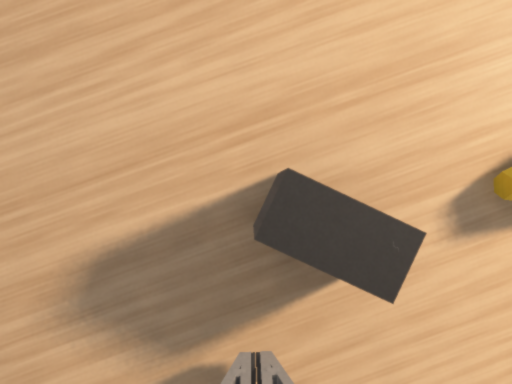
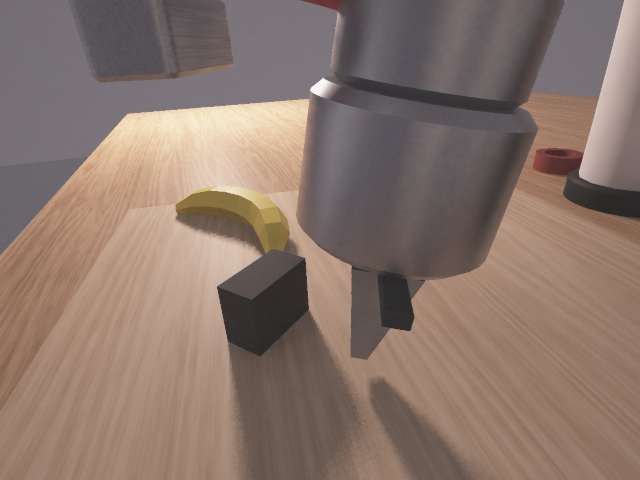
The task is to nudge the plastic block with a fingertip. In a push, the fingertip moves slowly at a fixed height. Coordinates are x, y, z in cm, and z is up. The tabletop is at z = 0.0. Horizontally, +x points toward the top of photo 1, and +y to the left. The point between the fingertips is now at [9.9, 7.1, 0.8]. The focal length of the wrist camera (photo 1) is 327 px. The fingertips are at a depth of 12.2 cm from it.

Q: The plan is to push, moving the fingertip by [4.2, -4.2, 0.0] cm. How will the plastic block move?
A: It slides, and turns counterclockwise by about 30° (seen from above).
